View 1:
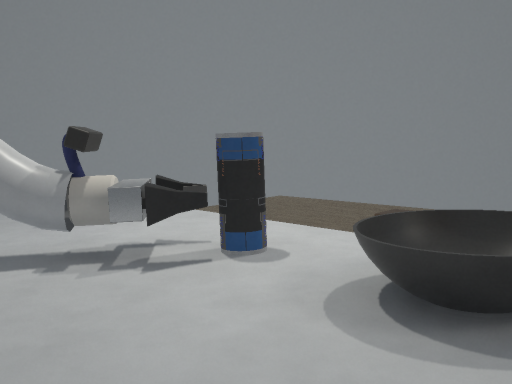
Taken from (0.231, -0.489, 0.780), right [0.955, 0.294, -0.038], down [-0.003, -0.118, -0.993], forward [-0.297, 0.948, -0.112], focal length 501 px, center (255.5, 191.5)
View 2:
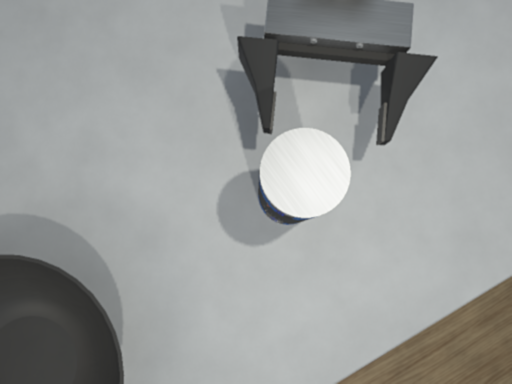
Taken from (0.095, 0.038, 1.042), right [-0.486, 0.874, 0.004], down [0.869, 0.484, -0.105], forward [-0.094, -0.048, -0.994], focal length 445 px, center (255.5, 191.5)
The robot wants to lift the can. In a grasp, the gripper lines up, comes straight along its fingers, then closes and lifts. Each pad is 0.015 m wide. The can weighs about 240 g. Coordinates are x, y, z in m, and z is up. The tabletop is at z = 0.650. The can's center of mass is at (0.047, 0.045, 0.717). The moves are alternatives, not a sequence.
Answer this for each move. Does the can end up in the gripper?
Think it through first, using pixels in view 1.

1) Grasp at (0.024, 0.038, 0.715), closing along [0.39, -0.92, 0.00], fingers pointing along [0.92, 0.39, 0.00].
Open fingertips: (219, 190) and (222, 198)
Their height above the table: 0.065 m
Way in: clear.
The fingers overlap it by 0.003 m from their tips.
They only catch its edge, so the first finger pushes it aside.
Answer: No.

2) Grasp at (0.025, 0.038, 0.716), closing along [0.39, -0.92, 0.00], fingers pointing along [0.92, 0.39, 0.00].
Open fingertips: (220, 190) and (223, 198)
Their height above the table: 0.066 m
Way in: clear.
The fingers overlap it by 0.004 m from their tips.
They meet a corner or a slope.
That's too steep for friction to hold.
Answer: No.

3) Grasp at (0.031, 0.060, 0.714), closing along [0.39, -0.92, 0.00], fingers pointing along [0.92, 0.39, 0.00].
Open fingertips: (231, 190) and (235, 197)
Their height above the table: 0.064 m
Way in: a finger hits the can at (228, 191).
Answer: No.
